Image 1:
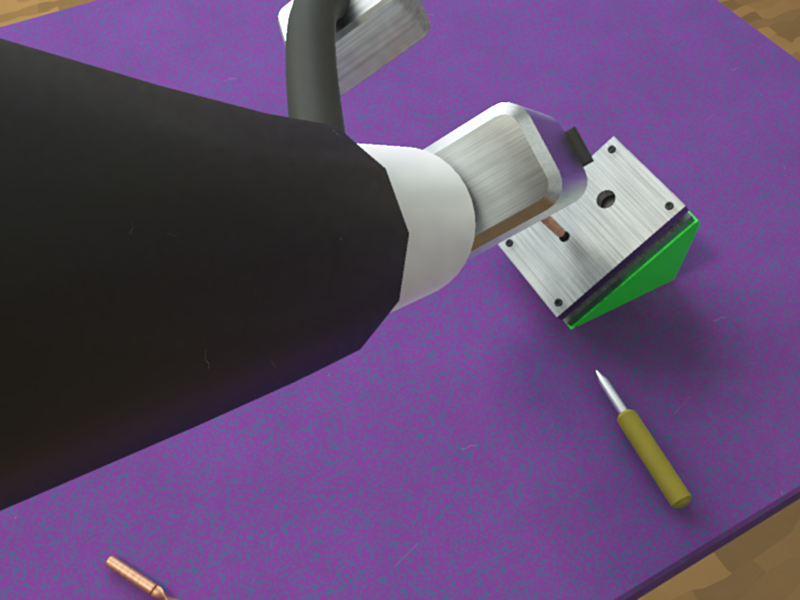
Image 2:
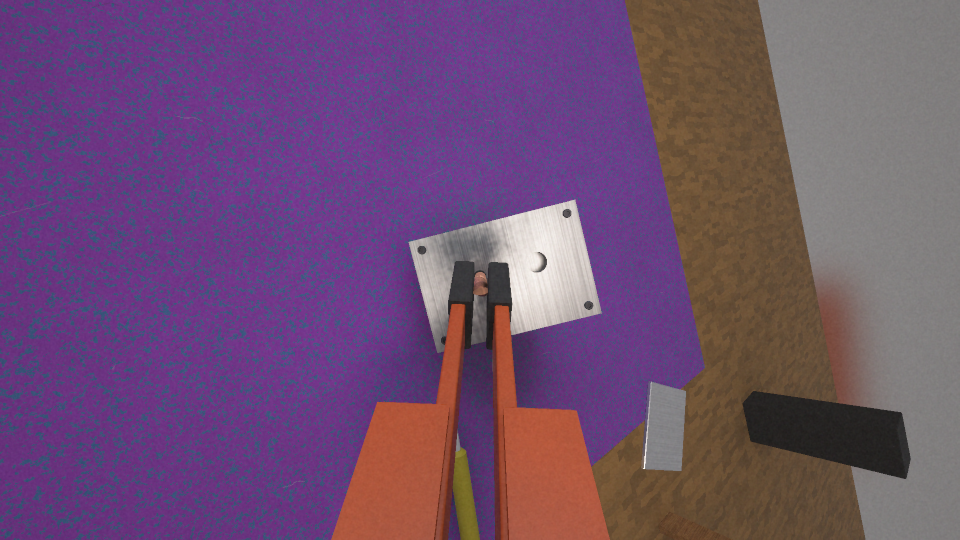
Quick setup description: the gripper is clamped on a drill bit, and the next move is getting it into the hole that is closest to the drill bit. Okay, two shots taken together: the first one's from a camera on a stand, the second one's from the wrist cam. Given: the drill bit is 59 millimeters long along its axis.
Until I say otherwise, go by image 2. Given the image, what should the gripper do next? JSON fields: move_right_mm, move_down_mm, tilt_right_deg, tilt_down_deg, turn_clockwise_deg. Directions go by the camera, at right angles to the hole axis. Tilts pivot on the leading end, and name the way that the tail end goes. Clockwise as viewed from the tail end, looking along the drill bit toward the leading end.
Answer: {"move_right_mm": -0.2, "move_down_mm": 0.0, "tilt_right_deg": -1, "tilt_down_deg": 0, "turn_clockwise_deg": 0}
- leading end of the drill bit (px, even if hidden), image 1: (560,232)
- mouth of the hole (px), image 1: (564,236)
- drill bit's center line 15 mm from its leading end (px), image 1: (550,223)
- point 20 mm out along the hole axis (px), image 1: (550,224)
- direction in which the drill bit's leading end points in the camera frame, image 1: [0.51, 0.25, 0.82]
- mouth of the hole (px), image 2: (480,276)
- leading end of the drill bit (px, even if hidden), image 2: (480,277)
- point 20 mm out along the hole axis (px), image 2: (479,279)
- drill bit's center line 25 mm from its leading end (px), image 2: (480,281)
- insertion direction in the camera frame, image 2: [0.02, -0.06, 1.00]
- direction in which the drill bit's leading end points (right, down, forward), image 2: [0.01, -0.06, 1.00]
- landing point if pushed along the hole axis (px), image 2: (480,276)
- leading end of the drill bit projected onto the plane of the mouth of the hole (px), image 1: (564,236)
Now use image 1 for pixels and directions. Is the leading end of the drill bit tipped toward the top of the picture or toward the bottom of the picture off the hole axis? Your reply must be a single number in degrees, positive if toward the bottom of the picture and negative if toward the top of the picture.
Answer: 0
